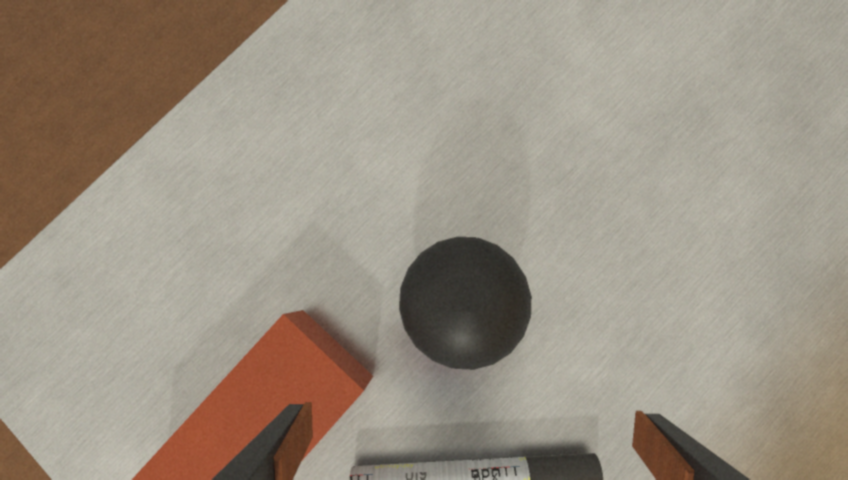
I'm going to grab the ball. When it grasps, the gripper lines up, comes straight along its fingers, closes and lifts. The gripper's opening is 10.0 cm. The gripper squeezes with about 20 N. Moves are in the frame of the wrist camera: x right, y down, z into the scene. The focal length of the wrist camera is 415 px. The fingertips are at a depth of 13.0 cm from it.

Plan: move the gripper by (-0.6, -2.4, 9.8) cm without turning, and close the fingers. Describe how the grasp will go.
It's held firmly, and lifts cleanly.
